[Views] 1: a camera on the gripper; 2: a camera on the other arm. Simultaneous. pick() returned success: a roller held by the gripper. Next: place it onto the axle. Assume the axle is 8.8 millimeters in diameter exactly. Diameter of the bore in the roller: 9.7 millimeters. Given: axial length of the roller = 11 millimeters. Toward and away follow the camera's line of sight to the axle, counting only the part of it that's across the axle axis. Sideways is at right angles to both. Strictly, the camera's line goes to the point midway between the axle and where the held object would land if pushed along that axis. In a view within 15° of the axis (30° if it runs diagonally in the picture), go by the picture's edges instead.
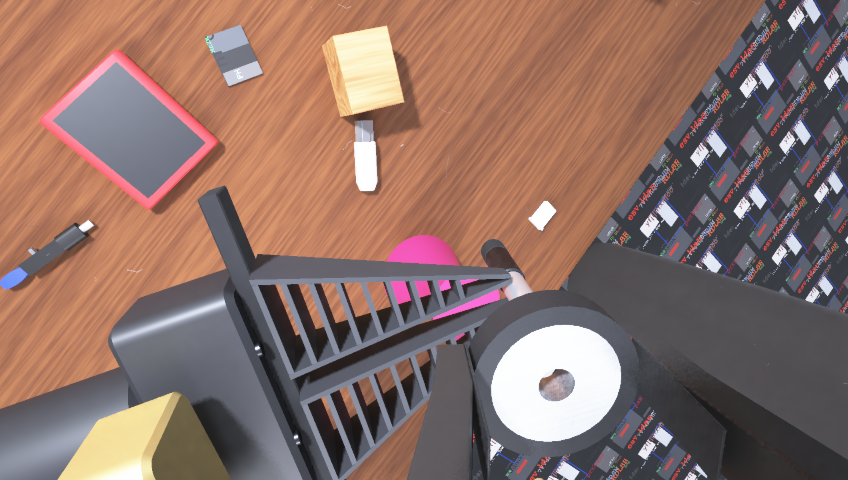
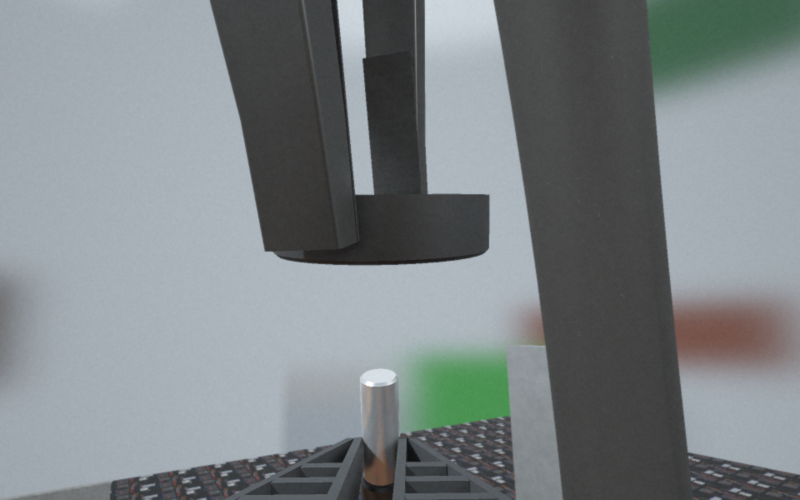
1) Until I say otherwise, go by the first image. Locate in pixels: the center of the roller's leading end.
(543, 362)

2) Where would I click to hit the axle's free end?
(528, 309)

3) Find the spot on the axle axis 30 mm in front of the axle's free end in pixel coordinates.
(556, 354)

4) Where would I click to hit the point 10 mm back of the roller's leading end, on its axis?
(554, 382)

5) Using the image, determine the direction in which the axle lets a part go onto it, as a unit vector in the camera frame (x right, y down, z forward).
[-0.06, -0.29, 0.96]

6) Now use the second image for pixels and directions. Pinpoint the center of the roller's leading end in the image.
(382, 251)

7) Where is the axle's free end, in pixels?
(379, 375)

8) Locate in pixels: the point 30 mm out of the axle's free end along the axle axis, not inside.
(374, 245)

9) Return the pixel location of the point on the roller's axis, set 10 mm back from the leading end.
(381, 203)

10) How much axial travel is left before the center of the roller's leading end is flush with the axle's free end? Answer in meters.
0.0293 m

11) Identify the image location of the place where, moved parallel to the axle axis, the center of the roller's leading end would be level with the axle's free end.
(386, 383)

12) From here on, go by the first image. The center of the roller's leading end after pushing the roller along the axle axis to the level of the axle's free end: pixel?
(518, 317)

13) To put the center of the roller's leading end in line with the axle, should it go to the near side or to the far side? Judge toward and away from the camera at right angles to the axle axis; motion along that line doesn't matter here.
near side

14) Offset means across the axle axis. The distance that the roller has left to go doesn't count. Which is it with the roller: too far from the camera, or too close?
Too far from the camera, 0.8 mm.

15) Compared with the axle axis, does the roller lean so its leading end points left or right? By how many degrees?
left, 1°

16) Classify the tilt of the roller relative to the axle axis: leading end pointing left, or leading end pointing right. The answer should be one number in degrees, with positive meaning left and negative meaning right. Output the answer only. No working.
1

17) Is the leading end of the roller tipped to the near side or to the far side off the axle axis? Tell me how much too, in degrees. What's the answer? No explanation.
near side, 1°

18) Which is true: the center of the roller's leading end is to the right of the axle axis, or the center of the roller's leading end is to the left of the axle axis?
left

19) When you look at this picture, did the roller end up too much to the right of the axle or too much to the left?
left

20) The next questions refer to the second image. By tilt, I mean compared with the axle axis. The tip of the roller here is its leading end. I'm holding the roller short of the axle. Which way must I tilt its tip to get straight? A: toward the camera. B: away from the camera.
B

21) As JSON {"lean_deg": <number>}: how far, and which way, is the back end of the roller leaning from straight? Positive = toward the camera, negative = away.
{"lean_deg": -2}

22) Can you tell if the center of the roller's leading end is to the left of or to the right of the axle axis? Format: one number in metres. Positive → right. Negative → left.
0.0015
